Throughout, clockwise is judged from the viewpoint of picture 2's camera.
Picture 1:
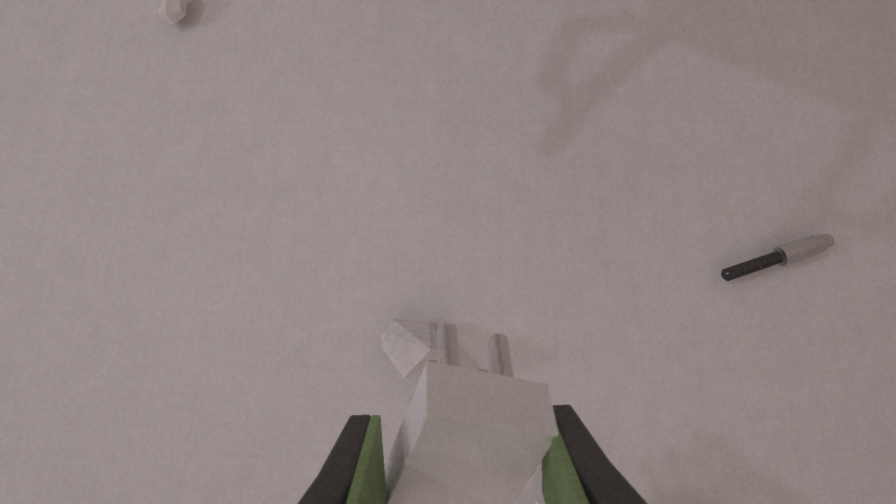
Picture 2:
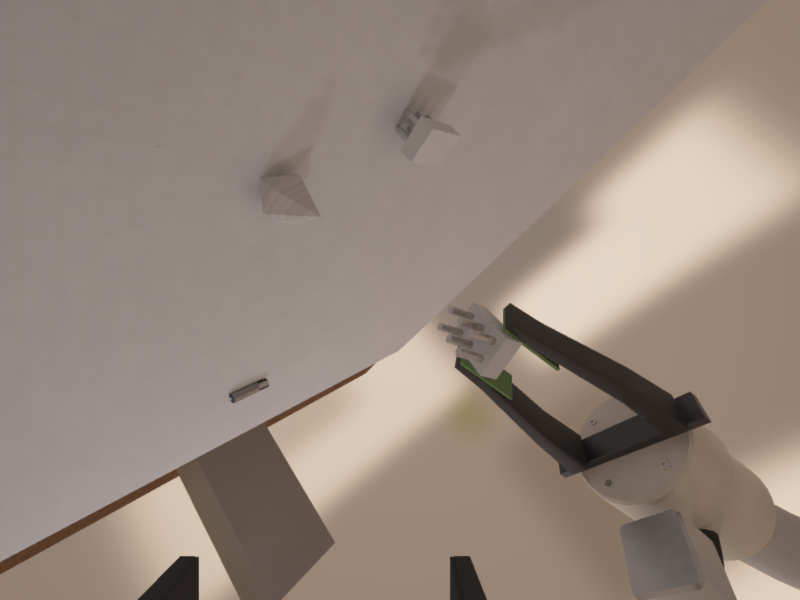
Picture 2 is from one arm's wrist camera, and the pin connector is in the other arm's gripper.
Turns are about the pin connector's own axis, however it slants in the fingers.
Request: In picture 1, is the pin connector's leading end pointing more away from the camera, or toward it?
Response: away
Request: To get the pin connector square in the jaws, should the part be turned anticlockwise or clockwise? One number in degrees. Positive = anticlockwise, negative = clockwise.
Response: -19
